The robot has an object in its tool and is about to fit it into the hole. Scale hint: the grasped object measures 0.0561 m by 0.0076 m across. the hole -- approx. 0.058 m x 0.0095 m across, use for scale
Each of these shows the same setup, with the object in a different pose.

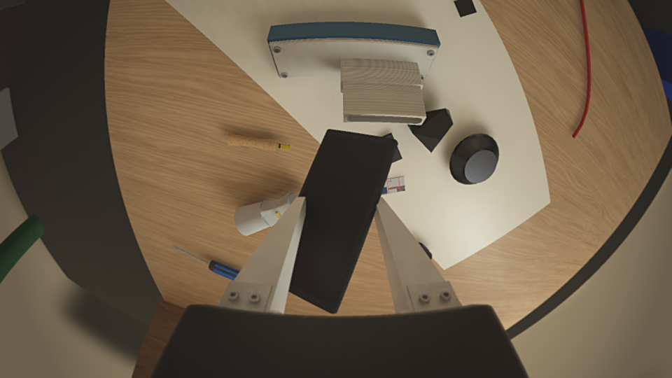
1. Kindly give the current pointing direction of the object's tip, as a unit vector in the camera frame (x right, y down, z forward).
[0.35, -0.91, 0.20]

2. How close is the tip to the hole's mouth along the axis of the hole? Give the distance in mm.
13.0 mm

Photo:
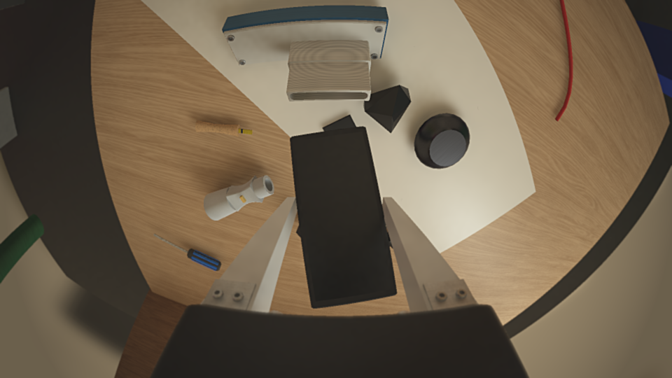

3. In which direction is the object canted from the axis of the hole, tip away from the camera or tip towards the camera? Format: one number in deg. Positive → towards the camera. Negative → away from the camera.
-1

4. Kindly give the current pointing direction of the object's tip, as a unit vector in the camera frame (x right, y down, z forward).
[-0.15, -0.96, 0.24]

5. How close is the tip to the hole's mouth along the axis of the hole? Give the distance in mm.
26.5 mm

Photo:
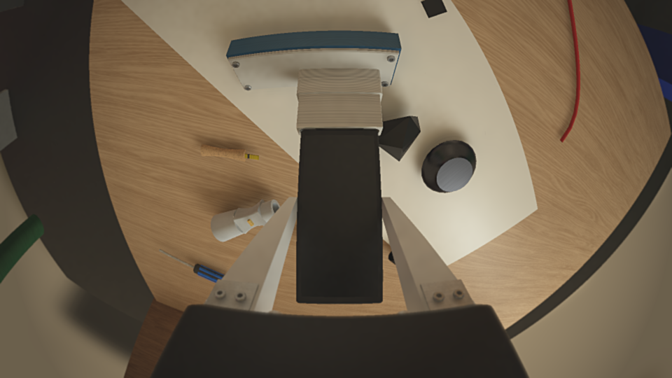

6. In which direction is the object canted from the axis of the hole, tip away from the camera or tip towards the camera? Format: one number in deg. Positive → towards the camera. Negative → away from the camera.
0

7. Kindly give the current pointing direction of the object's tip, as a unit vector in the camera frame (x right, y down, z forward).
[0.00, -0.97, 0.22]

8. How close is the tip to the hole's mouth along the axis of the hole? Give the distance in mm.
0.1 mm

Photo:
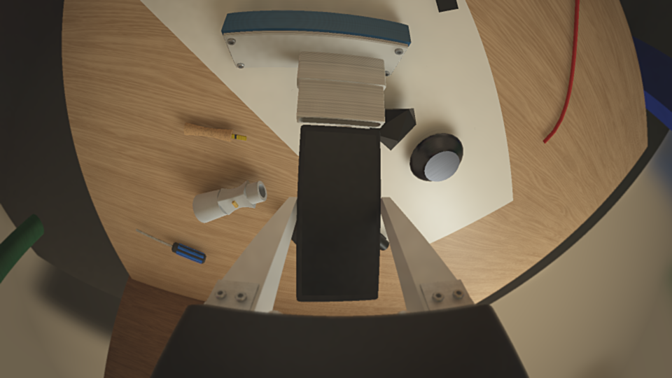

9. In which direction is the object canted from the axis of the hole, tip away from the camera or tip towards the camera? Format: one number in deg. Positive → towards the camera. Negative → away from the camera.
0

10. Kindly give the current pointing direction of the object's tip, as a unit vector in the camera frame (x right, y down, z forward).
[0.02, -1.00, 0.09]

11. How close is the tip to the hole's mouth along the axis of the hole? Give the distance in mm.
4.5 mm

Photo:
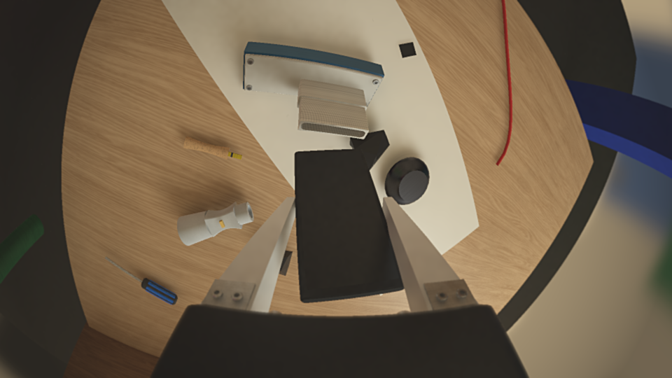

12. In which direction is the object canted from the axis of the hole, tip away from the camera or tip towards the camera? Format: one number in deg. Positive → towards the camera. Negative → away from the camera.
-18

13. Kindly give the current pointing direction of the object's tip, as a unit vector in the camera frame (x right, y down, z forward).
[-0.14, -0.72, 0.68]

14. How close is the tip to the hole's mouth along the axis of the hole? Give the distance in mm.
23.8 mm
